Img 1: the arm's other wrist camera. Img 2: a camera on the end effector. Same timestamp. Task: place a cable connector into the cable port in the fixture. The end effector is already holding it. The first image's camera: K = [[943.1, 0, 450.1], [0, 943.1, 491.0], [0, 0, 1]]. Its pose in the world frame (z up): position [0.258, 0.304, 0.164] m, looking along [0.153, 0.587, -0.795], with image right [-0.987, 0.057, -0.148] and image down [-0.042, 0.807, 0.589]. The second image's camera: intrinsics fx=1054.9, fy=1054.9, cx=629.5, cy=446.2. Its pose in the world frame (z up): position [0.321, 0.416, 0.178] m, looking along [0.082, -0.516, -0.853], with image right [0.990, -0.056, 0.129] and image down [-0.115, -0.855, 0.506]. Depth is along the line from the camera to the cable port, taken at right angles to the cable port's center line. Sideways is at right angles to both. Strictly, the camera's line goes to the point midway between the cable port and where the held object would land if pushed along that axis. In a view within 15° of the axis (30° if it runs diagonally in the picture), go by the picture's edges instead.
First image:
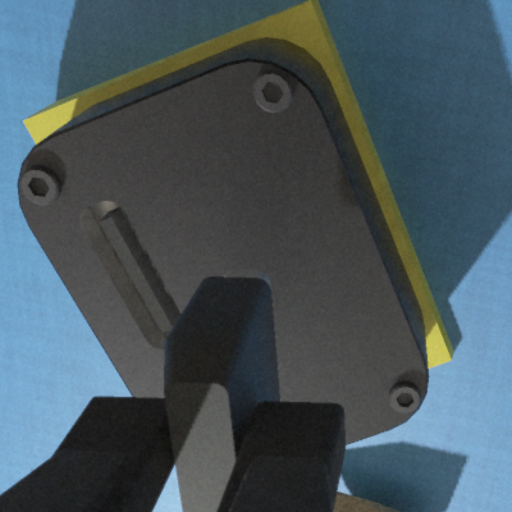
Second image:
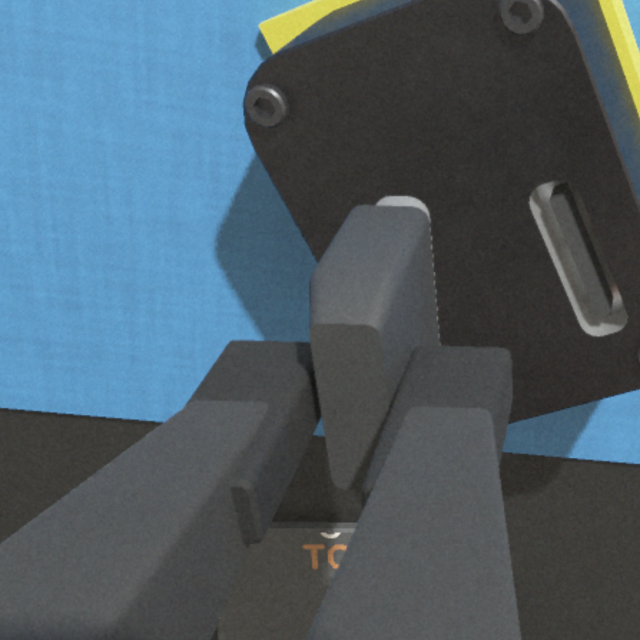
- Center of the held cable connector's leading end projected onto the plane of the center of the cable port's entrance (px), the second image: [440, 228]
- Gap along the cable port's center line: 0.0182 m
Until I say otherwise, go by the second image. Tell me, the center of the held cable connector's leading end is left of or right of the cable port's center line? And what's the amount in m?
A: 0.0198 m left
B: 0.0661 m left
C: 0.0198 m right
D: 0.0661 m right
A
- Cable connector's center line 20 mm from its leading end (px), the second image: [376, 362]
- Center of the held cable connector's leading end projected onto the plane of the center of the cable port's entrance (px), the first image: [266, 302]
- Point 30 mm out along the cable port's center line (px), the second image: [551, 368]
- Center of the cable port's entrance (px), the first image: [136, 278]
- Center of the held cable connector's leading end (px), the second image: [409, 286]
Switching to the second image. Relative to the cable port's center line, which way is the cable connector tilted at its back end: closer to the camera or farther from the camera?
Closer
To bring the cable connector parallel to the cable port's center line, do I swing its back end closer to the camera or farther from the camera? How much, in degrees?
3° farther
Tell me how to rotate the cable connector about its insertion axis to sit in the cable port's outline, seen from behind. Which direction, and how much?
Counterclockwise, 21 degrees
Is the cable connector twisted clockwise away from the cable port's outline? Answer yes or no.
Yes
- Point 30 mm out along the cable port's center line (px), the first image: [84, 358]
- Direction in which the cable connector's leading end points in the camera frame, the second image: [0.01, -0.55, 0.83]
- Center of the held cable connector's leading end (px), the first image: [253, 348]
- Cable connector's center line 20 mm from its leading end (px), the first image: [223, 417]
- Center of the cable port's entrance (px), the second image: [579, 261]
